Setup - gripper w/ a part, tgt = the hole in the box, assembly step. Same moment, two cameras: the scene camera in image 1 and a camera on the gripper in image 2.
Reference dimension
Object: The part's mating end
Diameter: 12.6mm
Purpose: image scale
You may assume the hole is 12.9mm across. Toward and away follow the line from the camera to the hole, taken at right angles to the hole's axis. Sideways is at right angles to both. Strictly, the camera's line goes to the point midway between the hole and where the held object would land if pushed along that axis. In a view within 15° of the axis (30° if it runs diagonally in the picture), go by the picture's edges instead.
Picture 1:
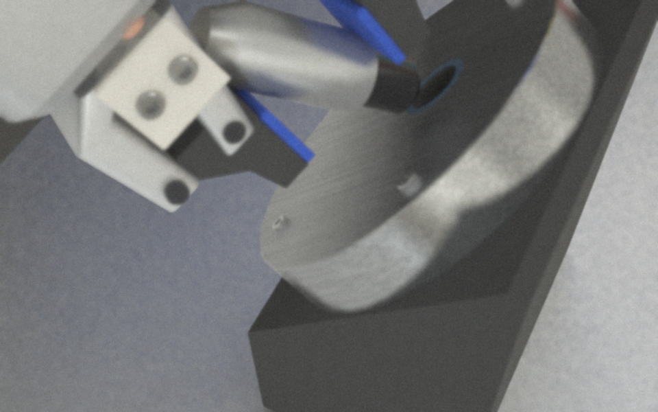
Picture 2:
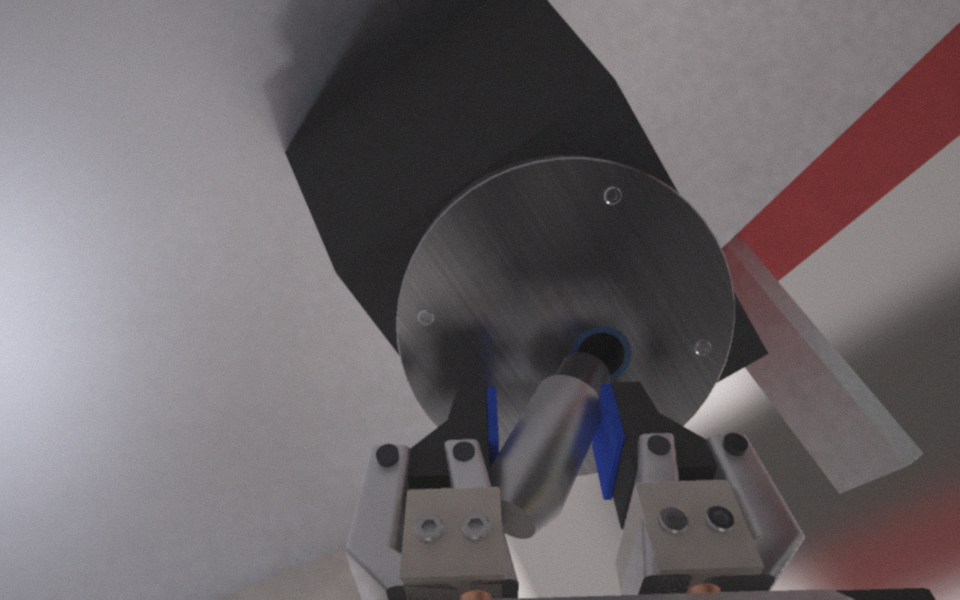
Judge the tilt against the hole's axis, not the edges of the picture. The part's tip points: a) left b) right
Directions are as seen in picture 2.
b
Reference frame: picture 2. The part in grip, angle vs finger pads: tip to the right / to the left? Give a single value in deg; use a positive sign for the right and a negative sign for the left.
28
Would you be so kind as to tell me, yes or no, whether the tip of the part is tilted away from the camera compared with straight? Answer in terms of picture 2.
No
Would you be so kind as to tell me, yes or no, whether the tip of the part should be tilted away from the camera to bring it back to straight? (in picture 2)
Yes
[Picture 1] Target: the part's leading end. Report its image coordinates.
(408, 87)
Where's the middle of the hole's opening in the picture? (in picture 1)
(434, 86)
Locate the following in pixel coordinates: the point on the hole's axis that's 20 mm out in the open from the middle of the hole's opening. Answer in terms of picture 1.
(372, 22)
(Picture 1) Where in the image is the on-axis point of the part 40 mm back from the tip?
(243, 46)
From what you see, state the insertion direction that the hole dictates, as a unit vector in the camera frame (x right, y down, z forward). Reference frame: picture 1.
[0.70, 0.64, 0.33]
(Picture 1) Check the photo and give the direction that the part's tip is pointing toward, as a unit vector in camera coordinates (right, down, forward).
[0.84, 0.13, 0.52]
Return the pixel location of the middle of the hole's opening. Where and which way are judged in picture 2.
(600, 355)
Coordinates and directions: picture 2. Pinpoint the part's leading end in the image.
(587, 368)
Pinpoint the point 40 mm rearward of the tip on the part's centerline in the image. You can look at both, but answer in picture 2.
(528, 483)
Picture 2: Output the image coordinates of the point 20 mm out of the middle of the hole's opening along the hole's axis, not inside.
(619, 387)
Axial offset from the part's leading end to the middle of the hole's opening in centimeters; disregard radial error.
0.5 cm
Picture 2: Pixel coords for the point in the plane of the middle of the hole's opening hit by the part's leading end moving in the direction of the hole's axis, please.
(584, 360)
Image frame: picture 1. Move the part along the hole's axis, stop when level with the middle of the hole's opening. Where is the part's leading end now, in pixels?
(422, 102)
